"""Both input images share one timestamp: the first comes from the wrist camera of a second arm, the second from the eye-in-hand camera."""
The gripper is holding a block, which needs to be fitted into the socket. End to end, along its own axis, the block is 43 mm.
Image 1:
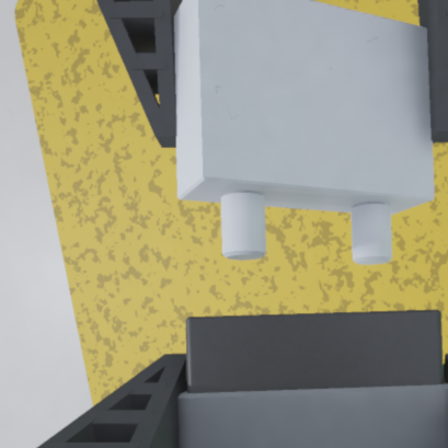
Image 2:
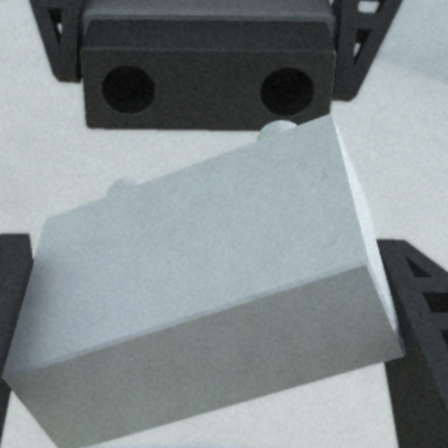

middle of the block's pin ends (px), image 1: (311, 260)
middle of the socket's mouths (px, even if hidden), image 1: (312, 315)
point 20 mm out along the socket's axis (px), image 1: (308, 196)
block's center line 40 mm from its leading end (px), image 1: (304, 39)
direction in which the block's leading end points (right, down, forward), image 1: [0.03, 1.00, -0.03]
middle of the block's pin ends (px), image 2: (203, 168)
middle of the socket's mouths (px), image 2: (207, 92)
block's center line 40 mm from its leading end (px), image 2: (200, 348)
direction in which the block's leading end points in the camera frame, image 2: [0.02, -0.57, 0.82]
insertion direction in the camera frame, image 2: [0.02, -0.57, 0.82]
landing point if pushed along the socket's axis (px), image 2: (203, 135)
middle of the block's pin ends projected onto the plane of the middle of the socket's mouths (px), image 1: (313, 318)
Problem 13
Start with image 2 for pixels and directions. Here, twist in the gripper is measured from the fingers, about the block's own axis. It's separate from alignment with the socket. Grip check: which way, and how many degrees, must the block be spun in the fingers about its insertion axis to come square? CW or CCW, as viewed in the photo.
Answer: CW 24°
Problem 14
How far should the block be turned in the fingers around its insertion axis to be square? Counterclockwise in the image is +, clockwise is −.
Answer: -24°
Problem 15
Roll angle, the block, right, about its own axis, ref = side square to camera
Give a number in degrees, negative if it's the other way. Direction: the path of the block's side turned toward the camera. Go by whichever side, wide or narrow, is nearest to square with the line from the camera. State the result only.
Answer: -24
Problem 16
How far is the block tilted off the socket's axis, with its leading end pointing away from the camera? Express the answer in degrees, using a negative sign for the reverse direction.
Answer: 0
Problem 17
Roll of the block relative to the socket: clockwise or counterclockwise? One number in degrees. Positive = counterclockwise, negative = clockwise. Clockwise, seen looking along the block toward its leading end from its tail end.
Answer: 24
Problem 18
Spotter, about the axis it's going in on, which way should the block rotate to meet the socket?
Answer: Clockwise
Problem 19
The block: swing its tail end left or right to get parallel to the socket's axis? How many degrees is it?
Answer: 0 deg
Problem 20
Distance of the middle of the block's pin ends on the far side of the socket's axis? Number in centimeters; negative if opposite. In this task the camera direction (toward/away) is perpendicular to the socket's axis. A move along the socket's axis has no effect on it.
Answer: 0.80
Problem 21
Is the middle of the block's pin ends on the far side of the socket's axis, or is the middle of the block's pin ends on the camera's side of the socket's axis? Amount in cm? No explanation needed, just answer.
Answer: far side, 0.80 cm
